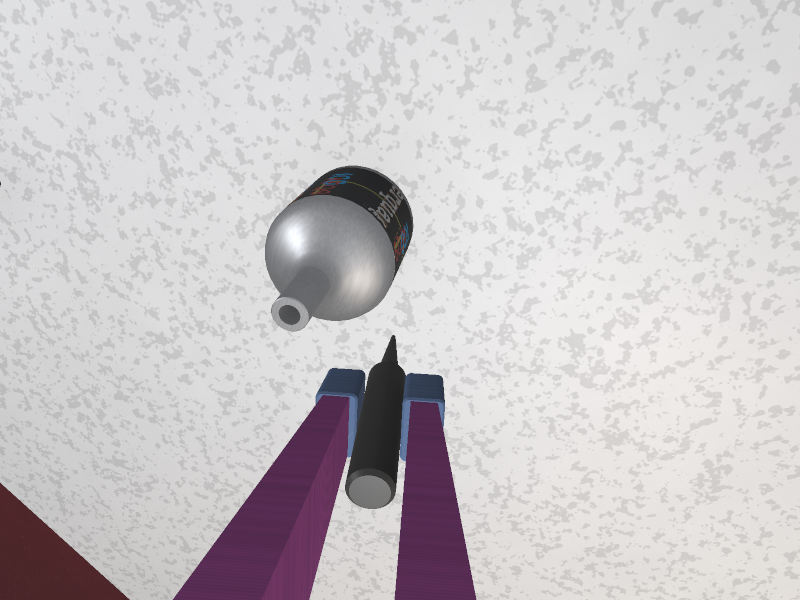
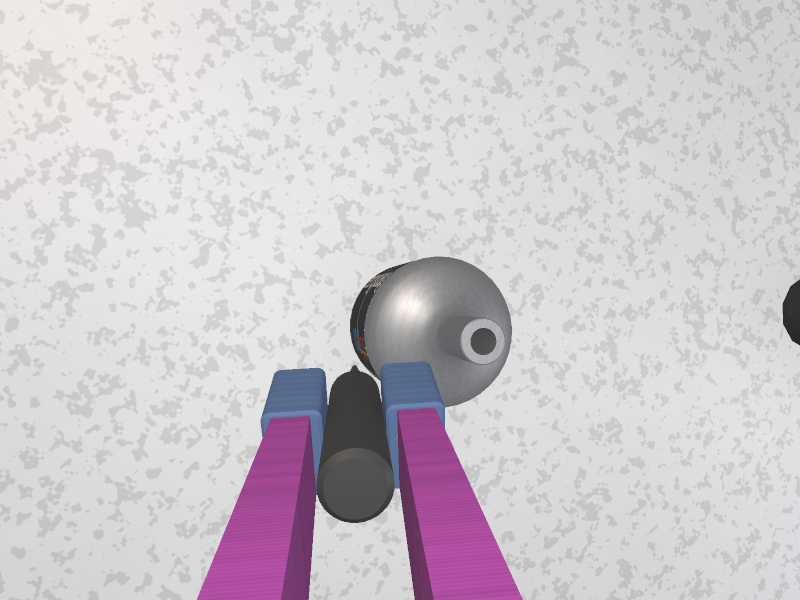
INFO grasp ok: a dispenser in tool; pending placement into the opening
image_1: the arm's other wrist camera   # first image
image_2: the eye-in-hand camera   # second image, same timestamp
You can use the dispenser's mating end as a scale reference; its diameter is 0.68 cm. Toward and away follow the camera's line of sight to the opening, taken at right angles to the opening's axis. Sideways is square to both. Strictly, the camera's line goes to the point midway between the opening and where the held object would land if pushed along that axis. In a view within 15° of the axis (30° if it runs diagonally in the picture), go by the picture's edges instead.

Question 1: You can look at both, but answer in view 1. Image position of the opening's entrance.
(289, 314)

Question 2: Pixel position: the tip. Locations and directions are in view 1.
(393, 336)

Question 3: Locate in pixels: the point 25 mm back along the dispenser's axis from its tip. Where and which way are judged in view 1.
(387, 375)

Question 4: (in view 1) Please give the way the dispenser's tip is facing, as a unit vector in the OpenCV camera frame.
[0.06, -0.38, 0.92]

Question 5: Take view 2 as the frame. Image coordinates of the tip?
(354, 367)

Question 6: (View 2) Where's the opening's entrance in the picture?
(483, 341)

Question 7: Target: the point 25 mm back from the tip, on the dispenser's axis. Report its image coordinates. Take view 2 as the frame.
(354, 392)

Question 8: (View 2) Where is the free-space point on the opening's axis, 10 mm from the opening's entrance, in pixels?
(495, 344)

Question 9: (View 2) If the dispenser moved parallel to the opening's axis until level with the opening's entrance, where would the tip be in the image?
(350, 363)

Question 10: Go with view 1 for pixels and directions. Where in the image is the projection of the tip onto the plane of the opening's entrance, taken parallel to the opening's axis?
(399, 320)

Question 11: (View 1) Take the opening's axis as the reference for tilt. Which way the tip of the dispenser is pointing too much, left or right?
It points too much to the left.

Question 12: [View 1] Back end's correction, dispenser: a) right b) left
b

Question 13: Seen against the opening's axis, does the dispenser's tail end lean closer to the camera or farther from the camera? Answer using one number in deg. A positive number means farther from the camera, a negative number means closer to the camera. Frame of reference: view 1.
-8.2

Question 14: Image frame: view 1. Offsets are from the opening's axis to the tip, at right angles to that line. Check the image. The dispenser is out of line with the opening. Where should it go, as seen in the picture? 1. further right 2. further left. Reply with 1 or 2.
2

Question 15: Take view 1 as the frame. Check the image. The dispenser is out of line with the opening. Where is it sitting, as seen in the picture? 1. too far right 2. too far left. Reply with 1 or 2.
1

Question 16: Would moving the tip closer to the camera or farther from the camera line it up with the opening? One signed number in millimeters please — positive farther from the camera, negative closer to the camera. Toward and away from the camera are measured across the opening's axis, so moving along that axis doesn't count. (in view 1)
20

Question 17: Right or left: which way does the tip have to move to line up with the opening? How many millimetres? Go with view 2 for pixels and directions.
40 mm right

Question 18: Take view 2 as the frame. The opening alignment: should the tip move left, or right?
right
